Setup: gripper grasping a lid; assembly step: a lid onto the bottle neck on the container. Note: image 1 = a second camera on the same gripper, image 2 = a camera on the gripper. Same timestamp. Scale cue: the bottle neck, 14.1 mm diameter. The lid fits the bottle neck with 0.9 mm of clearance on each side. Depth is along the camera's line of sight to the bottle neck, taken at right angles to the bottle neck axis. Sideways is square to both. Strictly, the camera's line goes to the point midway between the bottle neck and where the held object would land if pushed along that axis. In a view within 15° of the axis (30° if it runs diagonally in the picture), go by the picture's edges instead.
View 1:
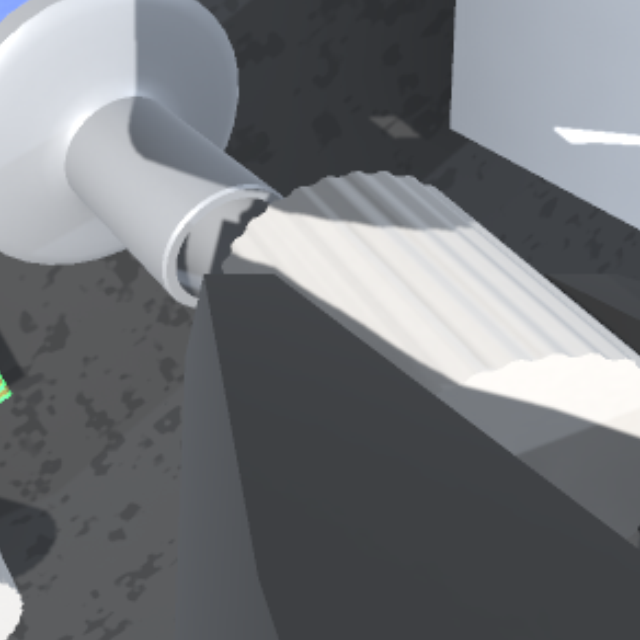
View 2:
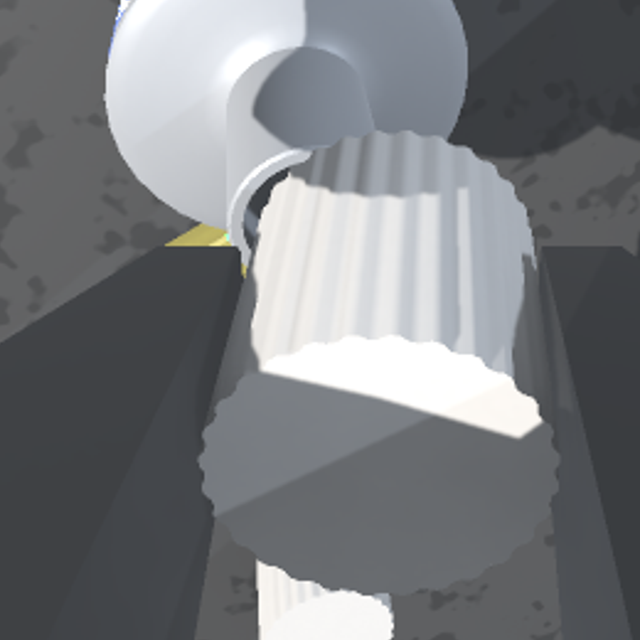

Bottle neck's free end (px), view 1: [229, 249]
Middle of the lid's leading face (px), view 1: [341, 273]
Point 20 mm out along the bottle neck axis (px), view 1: [430, 429]
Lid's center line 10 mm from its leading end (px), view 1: [424, 365]
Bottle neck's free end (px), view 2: [312, 219]
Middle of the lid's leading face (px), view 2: [395, 246]
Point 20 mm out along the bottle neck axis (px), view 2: [340, 421]
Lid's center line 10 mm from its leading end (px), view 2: [388, 349]
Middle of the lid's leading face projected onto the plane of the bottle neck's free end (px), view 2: [382, 196]
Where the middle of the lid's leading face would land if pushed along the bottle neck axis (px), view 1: [286, 229]

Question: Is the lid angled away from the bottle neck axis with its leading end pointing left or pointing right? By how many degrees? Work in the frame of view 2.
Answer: 12.7° right

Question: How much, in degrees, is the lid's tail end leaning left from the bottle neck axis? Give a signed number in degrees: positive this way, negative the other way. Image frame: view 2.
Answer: 12.7
